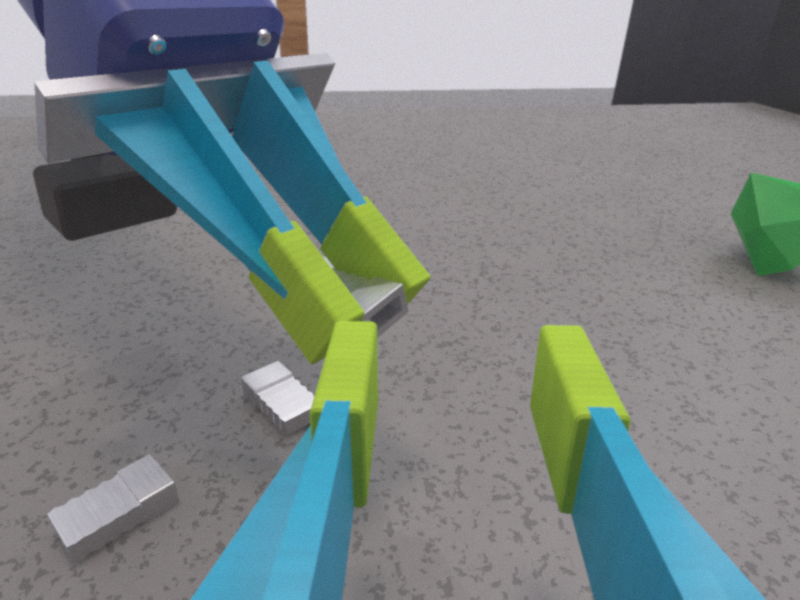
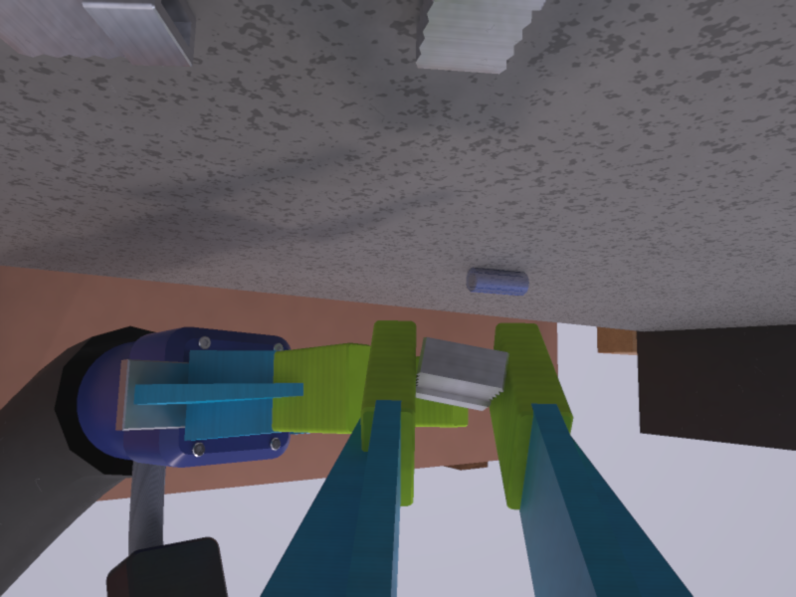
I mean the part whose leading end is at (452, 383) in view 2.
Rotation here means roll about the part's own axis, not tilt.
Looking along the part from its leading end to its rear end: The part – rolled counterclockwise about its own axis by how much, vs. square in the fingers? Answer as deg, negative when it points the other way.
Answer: 10
